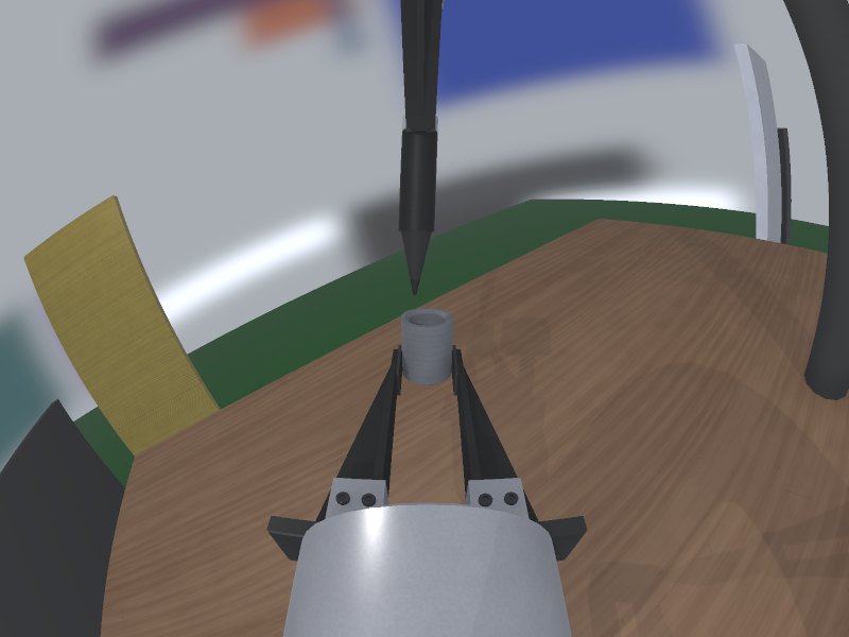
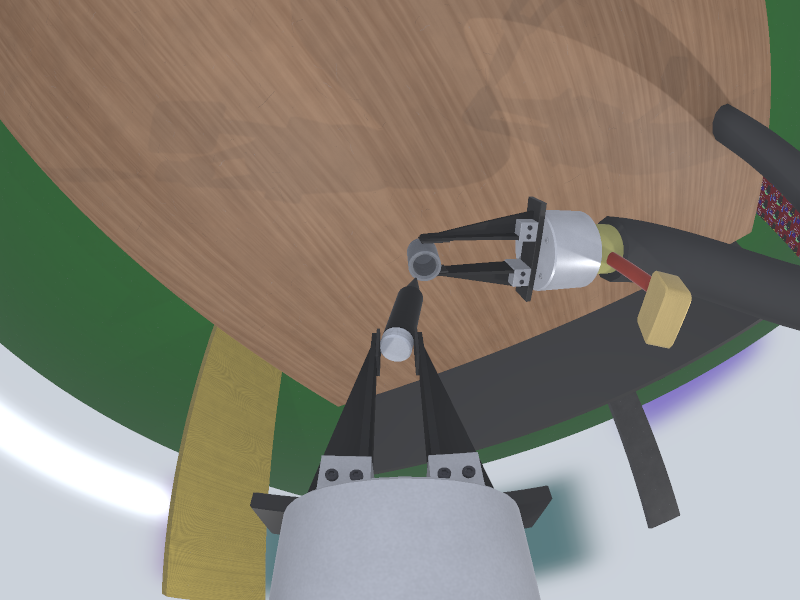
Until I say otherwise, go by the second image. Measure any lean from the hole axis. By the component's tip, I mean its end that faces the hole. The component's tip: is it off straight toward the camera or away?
Away, by 3°.
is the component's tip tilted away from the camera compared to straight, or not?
yes
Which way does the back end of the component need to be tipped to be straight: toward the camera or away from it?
The back end needs to be tipped away from the camera.
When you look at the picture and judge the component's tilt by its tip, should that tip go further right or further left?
The tip should go further left.
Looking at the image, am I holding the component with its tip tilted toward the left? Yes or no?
No
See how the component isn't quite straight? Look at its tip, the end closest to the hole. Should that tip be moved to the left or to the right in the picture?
Left
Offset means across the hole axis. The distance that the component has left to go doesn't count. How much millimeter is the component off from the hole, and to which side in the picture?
8.3 mm to the left
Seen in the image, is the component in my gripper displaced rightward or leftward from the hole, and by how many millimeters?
Leftward, 8.3 mm
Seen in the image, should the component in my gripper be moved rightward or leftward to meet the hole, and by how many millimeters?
Rightward, 8.3 mm
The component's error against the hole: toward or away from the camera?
Away
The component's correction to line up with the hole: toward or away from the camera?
Toward
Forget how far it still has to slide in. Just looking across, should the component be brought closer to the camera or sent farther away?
closer
